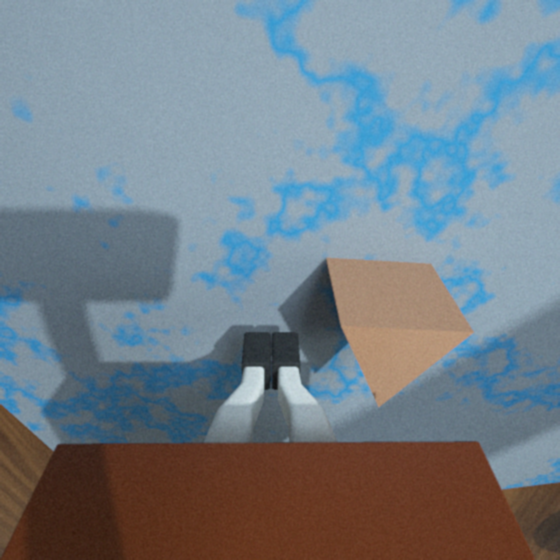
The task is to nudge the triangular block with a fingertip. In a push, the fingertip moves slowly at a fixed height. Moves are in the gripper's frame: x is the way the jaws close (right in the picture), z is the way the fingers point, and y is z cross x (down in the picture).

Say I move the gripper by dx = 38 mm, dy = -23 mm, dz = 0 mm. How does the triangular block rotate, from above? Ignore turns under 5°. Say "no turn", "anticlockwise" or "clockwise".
clockwise

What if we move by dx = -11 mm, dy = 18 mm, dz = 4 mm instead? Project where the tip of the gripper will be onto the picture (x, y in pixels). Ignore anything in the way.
(242, 368)
